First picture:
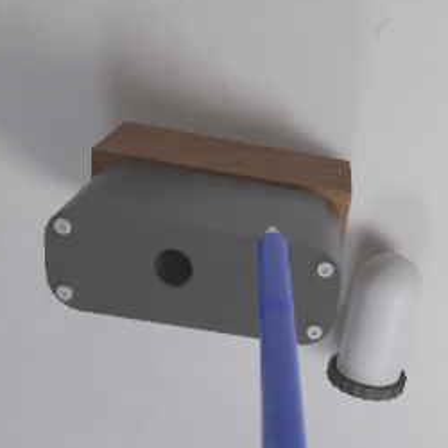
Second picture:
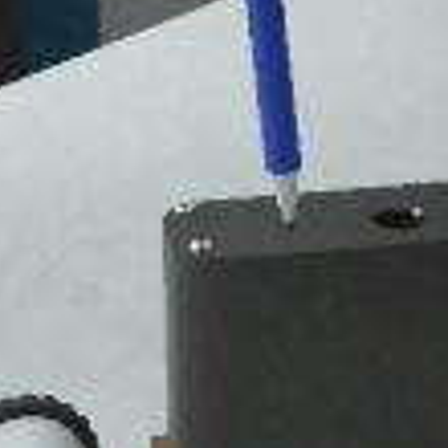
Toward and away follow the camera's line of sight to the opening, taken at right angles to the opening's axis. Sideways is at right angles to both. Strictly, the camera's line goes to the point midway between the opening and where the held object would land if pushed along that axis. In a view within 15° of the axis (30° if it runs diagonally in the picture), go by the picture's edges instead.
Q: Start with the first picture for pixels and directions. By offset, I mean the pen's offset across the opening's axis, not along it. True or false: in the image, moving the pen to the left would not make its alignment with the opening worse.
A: True
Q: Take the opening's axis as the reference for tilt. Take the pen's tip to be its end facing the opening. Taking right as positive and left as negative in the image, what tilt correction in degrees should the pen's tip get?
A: 6°
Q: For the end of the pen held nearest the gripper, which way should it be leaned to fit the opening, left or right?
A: left
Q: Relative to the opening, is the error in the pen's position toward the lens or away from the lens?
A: Toward the lens
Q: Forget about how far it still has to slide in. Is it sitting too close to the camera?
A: Yes
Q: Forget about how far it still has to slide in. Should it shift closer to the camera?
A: No
